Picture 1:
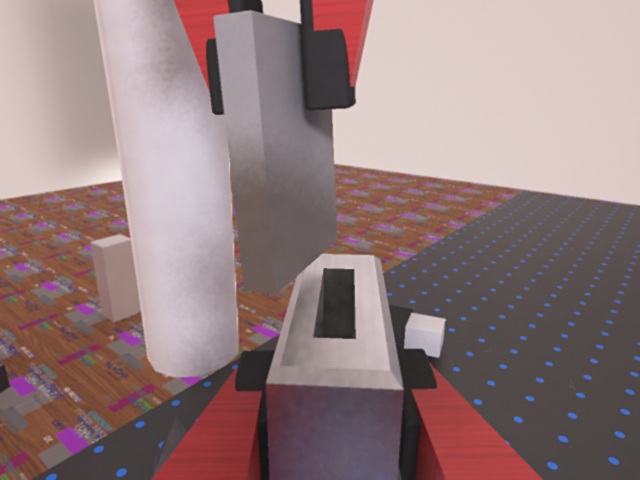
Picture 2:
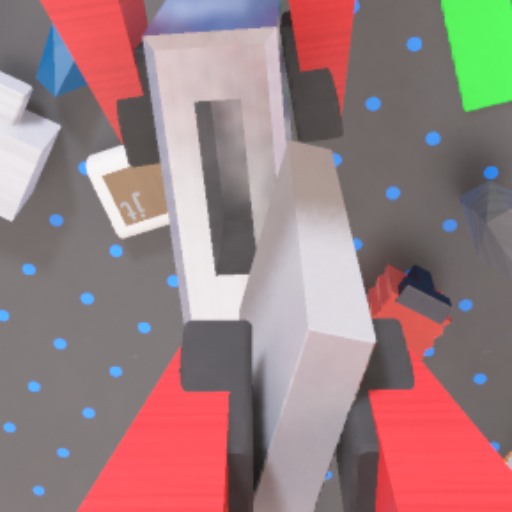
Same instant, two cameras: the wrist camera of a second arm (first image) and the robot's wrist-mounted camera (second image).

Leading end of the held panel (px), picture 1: (296, 262)
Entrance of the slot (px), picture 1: (337, 297)
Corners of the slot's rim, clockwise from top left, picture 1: (323, 268), (354, 269), (355, 339), (312, 337)
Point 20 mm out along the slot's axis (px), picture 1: (338, 201)
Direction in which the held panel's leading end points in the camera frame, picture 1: [0.05, 0.95, 0.30]
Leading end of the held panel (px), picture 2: (283, 232)
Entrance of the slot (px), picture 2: (227, 191)
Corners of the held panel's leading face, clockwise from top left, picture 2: (287, 139), (331, 149), (279, 317), (238, 309)
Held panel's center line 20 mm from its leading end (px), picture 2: (288, 307)
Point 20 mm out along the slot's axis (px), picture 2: (215, 258)
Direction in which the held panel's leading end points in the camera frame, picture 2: [-0.02, -0.37, 0.93]
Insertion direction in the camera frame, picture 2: [0.04, -0.37, 0.93]
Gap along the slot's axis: 5 mm
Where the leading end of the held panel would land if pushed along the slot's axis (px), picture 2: (283, 215)
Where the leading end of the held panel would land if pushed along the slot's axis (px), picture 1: (297, 286)
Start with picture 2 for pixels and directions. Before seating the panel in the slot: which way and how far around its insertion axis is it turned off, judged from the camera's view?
clockwise 19°
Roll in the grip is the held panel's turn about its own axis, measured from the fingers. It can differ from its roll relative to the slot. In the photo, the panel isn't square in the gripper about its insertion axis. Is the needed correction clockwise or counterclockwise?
Counterclockwise
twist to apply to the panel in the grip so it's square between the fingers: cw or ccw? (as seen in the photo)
ccw
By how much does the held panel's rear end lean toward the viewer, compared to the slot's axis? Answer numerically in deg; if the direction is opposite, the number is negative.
+1
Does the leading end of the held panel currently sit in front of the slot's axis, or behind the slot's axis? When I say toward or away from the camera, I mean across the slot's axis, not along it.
Behind
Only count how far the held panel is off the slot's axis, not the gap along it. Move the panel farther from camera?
No
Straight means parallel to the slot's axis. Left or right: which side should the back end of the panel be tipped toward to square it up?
Left
